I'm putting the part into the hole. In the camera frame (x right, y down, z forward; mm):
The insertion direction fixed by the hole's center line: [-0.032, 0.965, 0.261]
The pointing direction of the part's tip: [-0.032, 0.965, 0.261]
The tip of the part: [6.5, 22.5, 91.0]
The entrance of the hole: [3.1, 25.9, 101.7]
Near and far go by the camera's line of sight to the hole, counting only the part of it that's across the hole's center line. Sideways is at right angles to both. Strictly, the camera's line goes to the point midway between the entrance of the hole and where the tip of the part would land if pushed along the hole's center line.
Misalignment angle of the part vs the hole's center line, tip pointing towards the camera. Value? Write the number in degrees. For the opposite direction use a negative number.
0

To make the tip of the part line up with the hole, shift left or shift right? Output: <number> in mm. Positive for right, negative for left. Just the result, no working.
-3.8

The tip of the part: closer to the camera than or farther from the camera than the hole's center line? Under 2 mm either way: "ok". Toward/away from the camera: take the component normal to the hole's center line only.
Closer
